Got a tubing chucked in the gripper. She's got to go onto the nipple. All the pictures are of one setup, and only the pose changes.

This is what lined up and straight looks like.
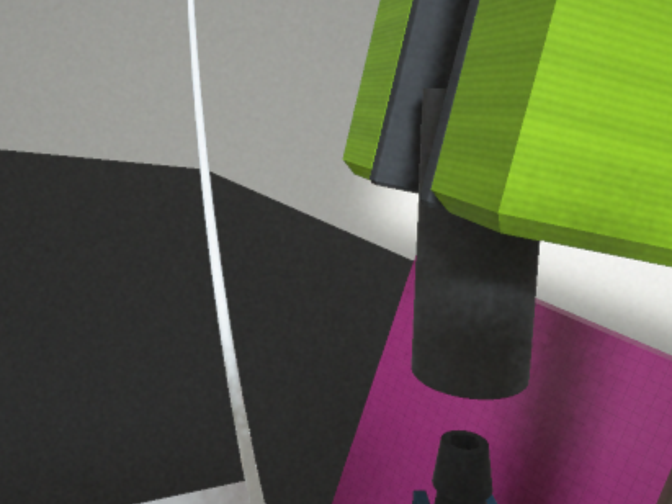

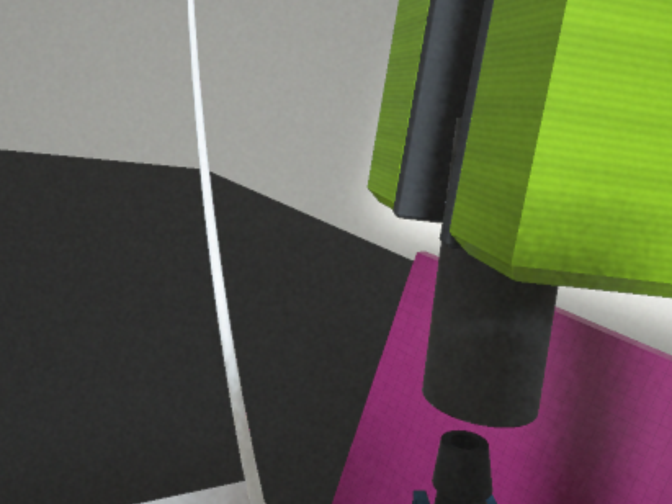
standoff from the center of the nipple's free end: 5 mm

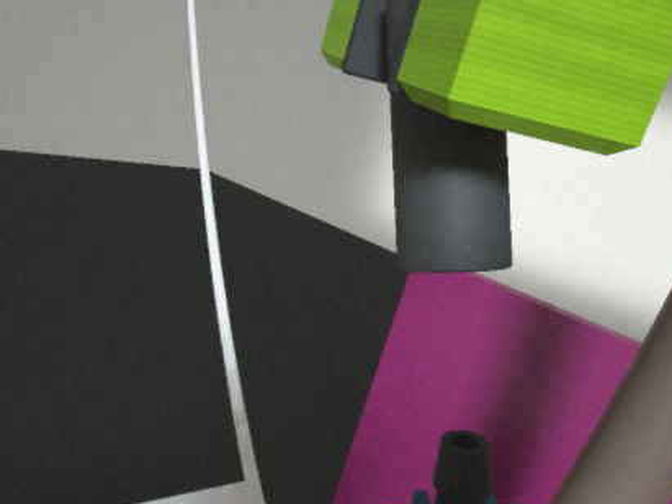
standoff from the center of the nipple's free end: 20 mm

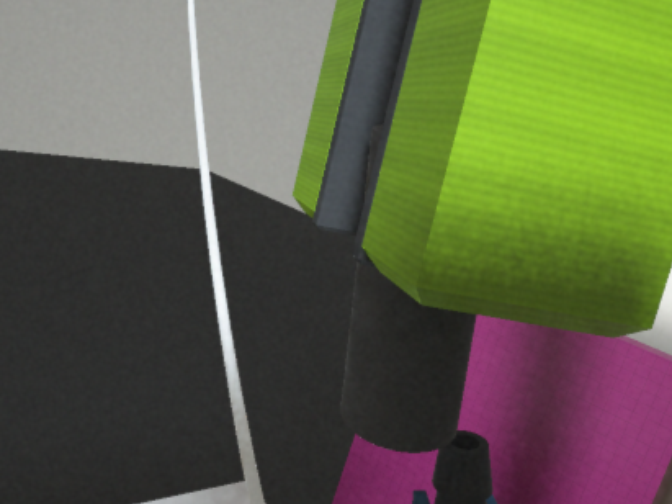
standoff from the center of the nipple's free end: 4 mm

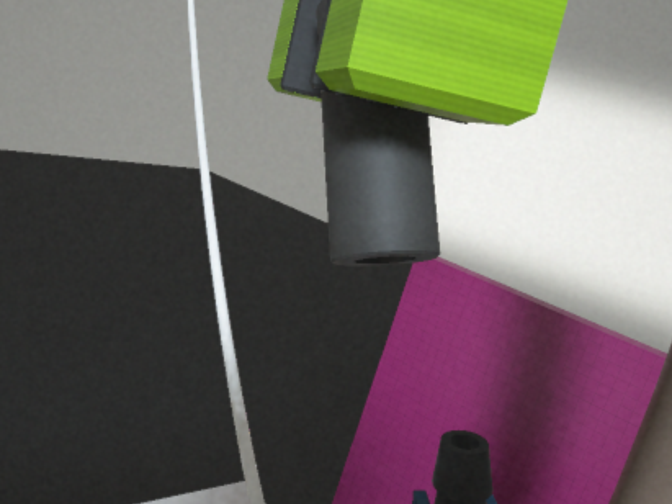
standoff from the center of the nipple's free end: 21 mm

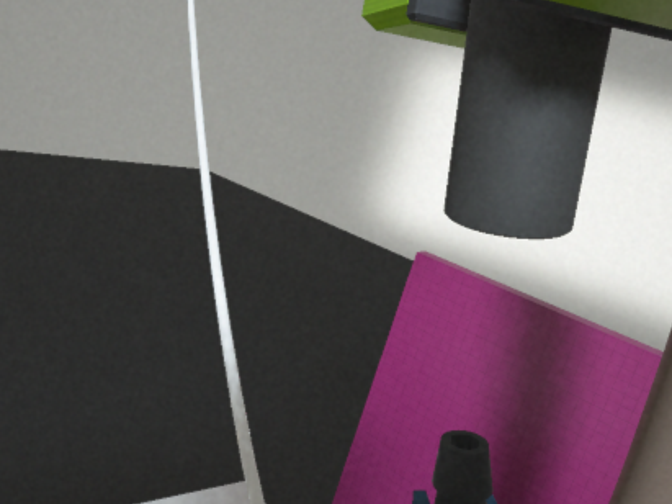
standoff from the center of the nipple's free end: 27 mm
